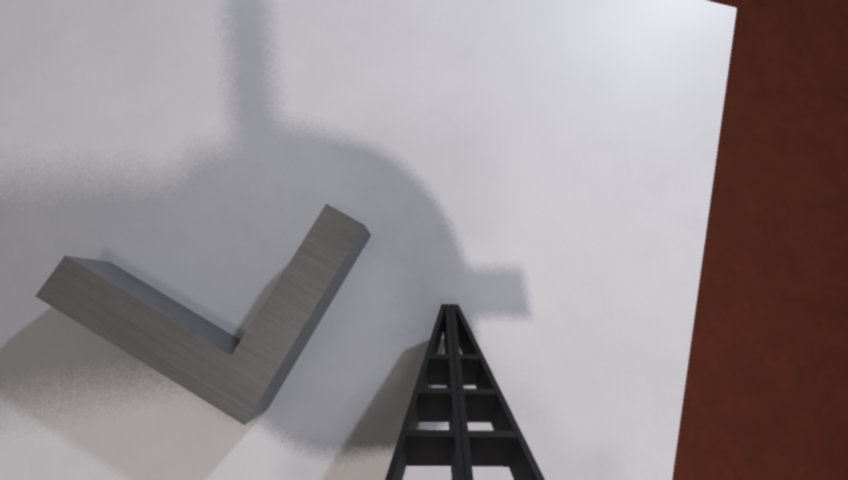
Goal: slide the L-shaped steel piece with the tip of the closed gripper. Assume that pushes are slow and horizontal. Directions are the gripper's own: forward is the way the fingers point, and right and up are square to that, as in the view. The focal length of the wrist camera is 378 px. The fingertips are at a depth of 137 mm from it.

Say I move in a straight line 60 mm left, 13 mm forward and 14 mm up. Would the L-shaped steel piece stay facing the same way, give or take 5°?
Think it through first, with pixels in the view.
The push goes from (448, 316) to (287, 263).
In the view, it goes mostly left.
The center of mass is at (228, 315).
The push's line passes above the center of mass.
Pushing left, above the center of mass, turns it counterclockwise.
Answer: No.
